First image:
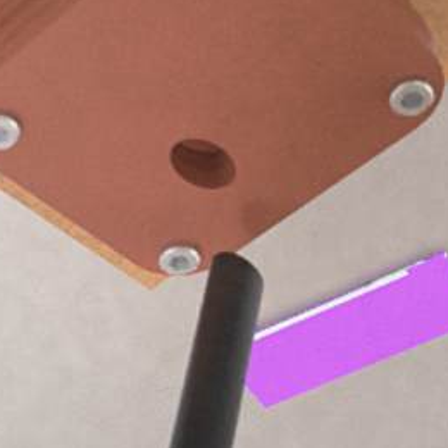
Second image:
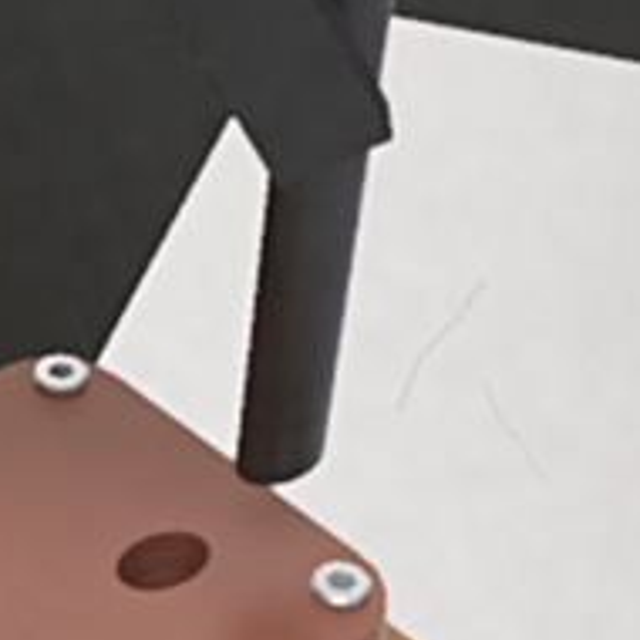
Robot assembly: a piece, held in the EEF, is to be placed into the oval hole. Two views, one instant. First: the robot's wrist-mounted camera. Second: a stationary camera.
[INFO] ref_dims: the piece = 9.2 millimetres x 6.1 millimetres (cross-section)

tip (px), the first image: [237, 275]
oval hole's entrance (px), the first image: [203, 164]
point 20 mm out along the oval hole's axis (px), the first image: [217, 277]
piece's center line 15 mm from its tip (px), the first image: [218, 364]
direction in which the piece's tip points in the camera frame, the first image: [0.13, -0.77, 0.62]
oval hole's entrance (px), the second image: [163, 560]
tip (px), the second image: [279, 456]
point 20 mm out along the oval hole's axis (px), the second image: [171, 390]
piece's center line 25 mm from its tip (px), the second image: [302, 284]
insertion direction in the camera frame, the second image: [0.03, 0.85, 0.52]
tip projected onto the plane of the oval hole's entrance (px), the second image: [273, 540]
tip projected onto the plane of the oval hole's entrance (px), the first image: [230, 220]
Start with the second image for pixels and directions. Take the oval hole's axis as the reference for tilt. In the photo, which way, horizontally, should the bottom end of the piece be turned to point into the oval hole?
Right
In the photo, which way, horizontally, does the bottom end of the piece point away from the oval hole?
Left
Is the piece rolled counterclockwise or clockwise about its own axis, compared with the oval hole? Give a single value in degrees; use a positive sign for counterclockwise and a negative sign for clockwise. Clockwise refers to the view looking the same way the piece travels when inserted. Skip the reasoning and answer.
-11
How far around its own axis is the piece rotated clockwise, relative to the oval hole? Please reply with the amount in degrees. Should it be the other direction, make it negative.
11
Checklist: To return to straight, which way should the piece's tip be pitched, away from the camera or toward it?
The tip should be pitched 14° toward the camera.
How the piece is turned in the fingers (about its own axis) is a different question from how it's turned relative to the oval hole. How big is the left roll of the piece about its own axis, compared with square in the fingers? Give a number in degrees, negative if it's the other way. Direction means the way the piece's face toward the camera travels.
-31
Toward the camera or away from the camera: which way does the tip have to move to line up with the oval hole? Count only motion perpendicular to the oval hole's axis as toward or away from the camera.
toward
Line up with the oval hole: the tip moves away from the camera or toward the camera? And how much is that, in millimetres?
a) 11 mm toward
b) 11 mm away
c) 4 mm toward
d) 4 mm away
c
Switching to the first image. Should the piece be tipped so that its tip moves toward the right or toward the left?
Its tip should move toward the left.
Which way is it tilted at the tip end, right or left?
right
